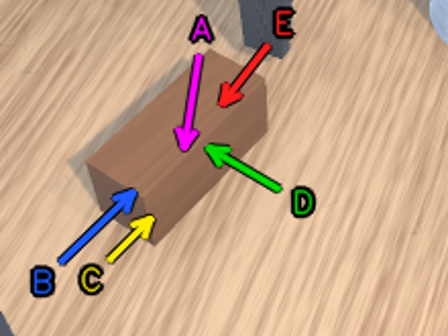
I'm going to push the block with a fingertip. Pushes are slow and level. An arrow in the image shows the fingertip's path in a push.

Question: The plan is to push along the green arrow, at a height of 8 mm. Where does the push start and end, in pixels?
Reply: From [278, 188] to [209, 148]

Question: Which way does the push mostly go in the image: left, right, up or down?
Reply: left

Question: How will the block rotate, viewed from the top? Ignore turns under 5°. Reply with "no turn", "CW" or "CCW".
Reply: CCW
